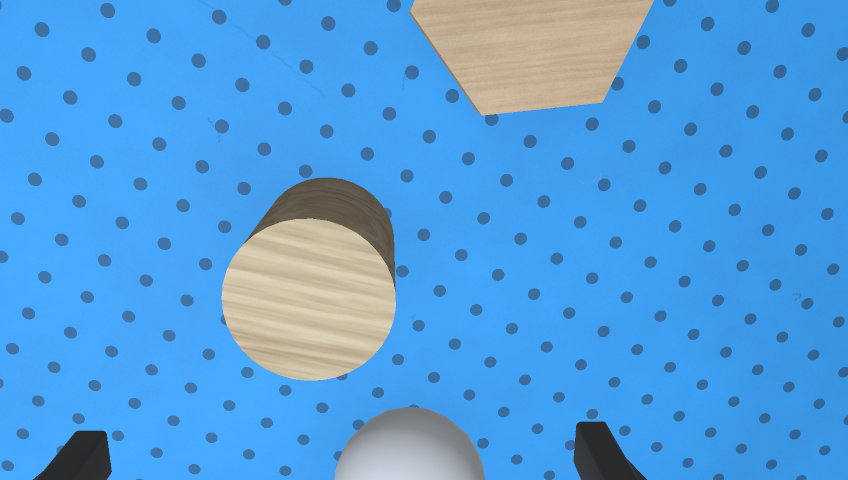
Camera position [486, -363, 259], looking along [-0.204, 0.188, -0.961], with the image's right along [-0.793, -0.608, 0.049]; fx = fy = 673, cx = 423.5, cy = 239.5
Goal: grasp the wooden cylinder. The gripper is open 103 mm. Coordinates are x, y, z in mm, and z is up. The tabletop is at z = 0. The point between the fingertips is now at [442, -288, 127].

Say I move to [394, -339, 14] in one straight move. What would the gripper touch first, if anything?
The wooden cylinder

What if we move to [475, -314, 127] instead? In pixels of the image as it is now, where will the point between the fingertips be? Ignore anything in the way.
[290, 276]
